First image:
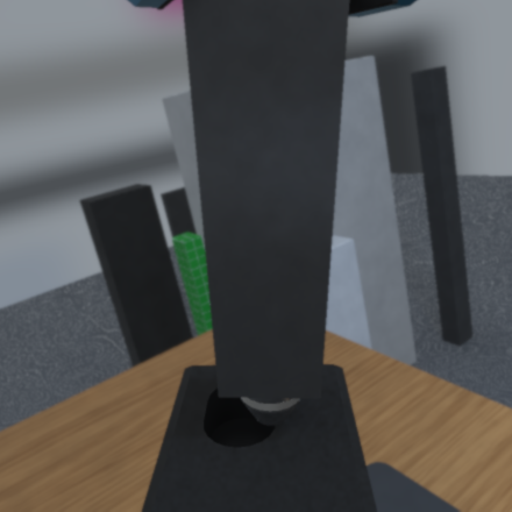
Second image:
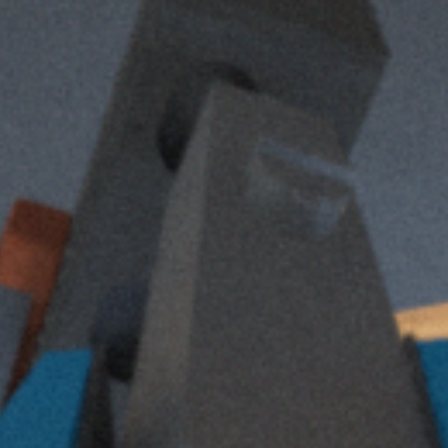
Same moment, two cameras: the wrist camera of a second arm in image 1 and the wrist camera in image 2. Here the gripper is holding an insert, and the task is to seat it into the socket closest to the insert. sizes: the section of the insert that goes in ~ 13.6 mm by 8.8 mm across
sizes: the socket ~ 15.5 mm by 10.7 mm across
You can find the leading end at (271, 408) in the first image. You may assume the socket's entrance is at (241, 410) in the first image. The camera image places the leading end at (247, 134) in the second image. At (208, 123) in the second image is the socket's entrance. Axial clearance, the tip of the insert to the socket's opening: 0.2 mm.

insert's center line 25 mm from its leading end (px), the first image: (270, 254)
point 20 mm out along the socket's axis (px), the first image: (237, 289)
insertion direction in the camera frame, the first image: [0.00, 0.95, 0.30]
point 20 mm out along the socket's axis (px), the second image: (206, 194)
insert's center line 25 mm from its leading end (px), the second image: (250, 228)
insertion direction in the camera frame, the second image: [0.00, -0.50, 0.86]
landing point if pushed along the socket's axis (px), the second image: (247, 134)
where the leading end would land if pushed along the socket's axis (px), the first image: (271, 409)
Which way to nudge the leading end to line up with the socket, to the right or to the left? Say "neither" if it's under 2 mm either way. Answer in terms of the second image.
left
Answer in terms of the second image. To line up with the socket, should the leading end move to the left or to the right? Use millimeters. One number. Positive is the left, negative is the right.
+4
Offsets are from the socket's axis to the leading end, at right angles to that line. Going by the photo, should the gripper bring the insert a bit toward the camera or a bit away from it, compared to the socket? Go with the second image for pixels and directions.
A bit toward the camera, 1 mm.
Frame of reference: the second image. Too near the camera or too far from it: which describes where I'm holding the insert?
Too far from it.
